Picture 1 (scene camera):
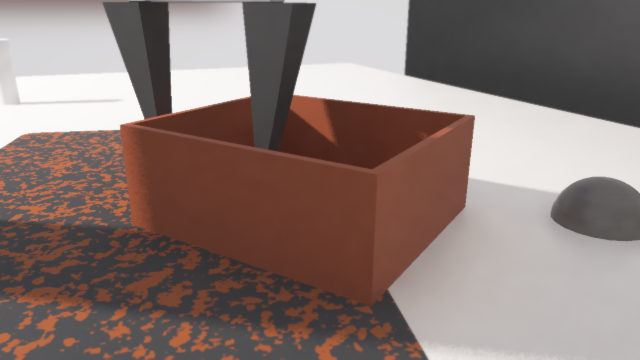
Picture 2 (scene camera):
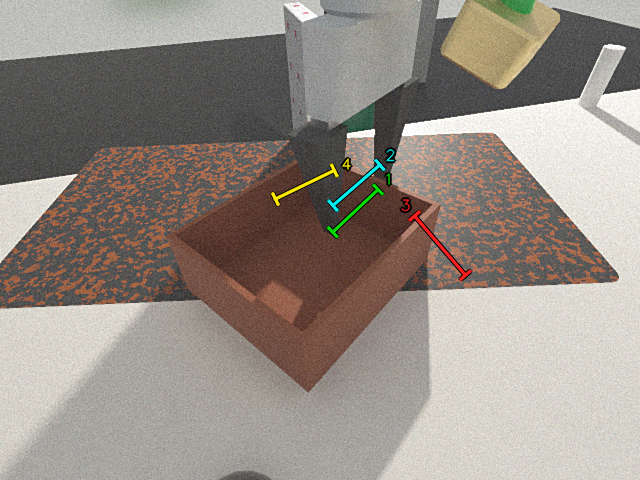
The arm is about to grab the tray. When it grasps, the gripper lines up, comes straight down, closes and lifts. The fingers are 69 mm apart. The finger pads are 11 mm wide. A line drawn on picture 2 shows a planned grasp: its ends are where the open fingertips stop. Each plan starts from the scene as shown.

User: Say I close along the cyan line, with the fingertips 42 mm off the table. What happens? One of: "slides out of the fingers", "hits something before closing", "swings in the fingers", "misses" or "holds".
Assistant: holds

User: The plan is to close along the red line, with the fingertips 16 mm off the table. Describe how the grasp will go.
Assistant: It slips out as the fingers close.

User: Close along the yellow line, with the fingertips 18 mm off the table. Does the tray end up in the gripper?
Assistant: No.
